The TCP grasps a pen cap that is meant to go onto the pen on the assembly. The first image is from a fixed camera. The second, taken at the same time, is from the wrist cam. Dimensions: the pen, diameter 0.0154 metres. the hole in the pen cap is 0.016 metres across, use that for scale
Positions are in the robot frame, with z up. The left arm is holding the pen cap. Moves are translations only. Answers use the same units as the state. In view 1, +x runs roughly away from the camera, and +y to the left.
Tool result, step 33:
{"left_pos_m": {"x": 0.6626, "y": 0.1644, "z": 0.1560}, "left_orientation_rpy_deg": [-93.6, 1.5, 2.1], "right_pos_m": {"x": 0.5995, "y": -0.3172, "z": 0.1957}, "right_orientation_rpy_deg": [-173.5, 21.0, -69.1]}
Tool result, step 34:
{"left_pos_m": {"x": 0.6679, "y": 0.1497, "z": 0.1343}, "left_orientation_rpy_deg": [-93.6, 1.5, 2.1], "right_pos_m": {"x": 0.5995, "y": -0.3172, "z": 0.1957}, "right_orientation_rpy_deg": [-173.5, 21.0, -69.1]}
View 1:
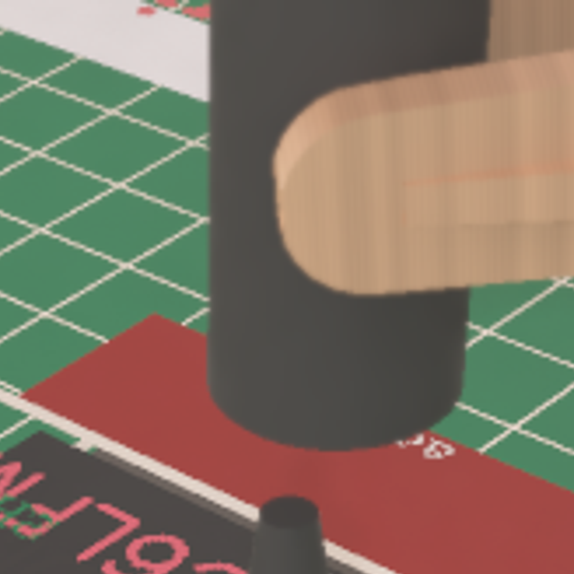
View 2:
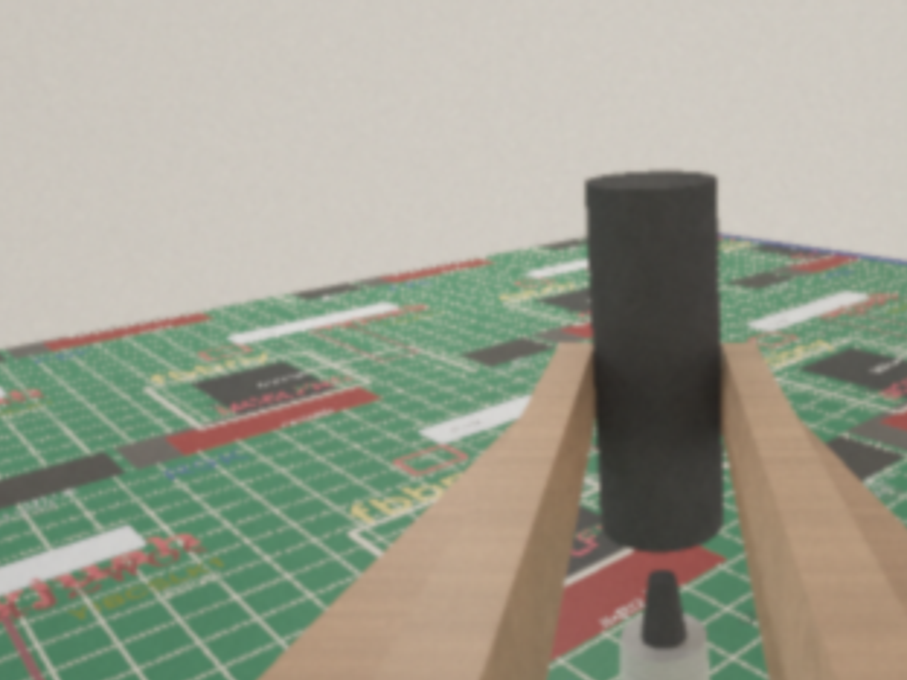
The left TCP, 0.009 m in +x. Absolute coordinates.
{"x": 0.6769, "y": 0.1497, "z": 0.1343}

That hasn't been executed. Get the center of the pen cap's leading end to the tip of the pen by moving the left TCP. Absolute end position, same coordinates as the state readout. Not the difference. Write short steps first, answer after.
Now at {"x": 0.6679, "y": 0.1497, "z": 0.1343}
Move by {"x": -0.0004, "y": 0.0033, "z": -0.0112}
x: 0.6679 - 0.0004 = 0.6675
y: 0.1497 + 0.0033 = 0.1530
z: 0.1343 - 0.0112 = 0.1231
So: {"x": 0.6675, "y": 0.1530, "z": 0.1231}
